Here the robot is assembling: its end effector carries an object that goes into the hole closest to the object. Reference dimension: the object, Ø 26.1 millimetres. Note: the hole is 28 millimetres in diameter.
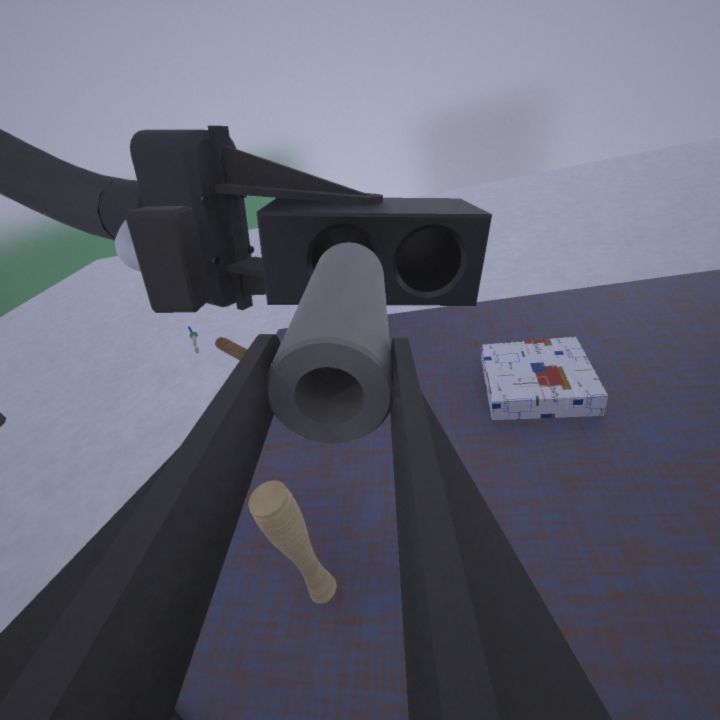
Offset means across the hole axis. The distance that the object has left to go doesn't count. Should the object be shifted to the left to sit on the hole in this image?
Yes
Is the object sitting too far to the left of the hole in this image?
No
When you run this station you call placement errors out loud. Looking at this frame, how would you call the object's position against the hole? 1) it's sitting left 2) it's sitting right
2
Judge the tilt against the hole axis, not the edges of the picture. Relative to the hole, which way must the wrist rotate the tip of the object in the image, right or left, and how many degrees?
Left, 2.6 degrees
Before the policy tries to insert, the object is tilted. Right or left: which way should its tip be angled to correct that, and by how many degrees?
Left, 2.6 degrees
